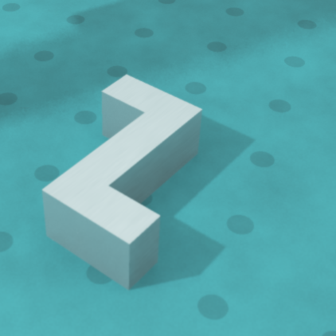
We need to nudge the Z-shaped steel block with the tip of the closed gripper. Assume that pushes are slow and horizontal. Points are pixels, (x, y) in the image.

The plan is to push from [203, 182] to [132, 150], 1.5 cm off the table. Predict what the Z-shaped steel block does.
It slides, and turns counterclockwise by about 30° (seen from above).
